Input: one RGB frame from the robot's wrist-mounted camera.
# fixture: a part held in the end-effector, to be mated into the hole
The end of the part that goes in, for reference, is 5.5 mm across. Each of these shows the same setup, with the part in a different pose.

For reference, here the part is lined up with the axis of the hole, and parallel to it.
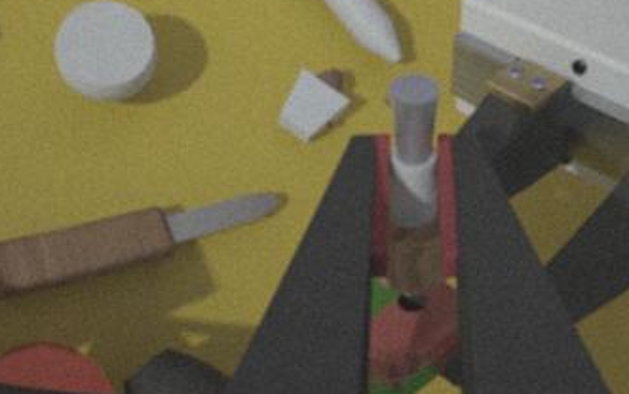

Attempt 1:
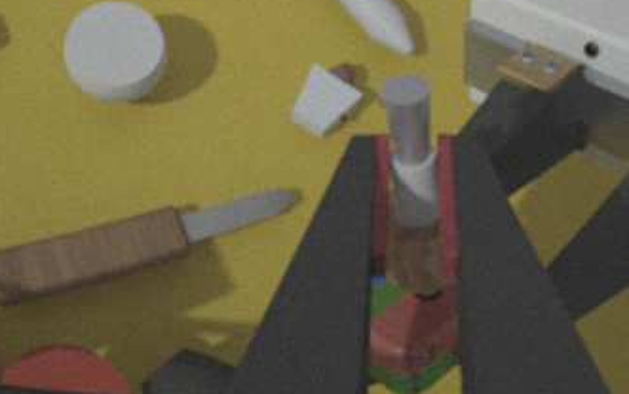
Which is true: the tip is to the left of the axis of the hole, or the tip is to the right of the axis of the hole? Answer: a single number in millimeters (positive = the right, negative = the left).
-0.1
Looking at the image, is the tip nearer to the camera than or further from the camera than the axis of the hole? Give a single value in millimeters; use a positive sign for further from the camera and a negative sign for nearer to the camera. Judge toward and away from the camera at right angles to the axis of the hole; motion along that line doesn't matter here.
0.0
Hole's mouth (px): (427, 289)
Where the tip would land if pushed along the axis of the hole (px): (427, 289)
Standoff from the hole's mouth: 1.2 mm

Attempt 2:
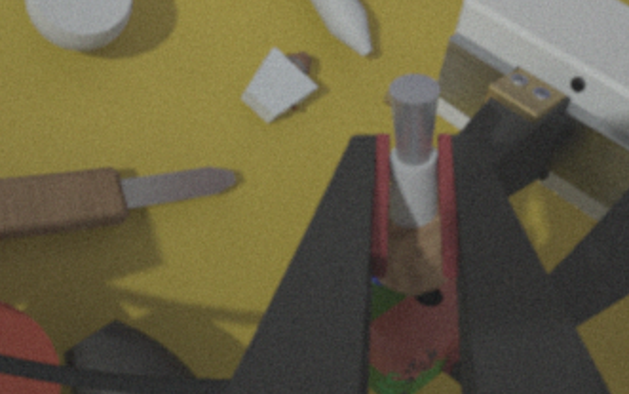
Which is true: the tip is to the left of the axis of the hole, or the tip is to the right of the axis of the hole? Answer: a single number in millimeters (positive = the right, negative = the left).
-3.8
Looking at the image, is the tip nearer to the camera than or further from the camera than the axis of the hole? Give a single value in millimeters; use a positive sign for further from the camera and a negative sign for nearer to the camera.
+0.1
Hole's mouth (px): (428, 295)
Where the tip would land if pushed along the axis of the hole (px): (411, 289)
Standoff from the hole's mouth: 1.0 mm

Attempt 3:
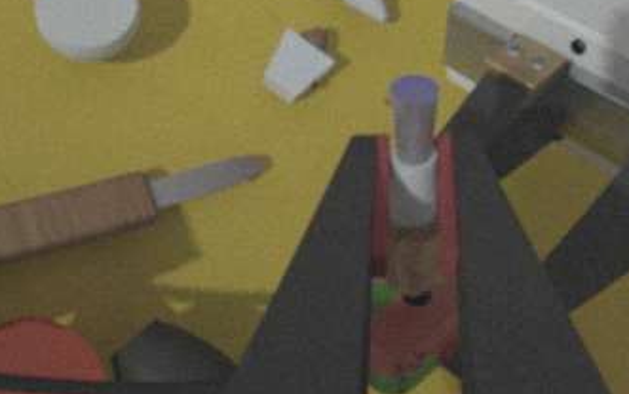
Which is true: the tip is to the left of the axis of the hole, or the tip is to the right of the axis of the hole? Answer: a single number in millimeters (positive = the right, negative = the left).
-1.1
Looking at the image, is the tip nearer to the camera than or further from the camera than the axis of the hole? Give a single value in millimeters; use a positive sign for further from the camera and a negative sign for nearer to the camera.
-0.4
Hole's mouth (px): (416, 294)
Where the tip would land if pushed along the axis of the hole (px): (411, 295)
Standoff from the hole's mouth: 3.5 mm

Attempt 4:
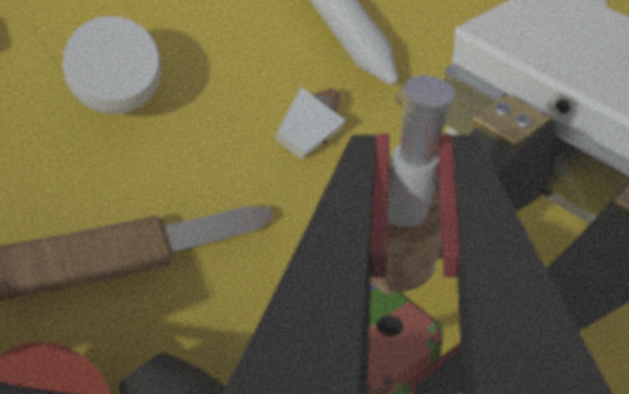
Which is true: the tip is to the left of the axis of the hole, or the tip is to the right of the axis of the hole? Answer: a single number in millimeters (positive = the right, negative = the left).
-0.4
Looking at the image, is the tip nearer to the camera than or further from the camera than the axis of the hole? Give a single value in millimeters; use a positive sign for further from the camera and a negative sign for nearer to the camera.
-3.4
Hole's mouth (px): (389, 325)
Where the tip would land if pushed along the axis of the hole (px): (387, 337)
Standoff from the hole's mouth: 20.5 mm
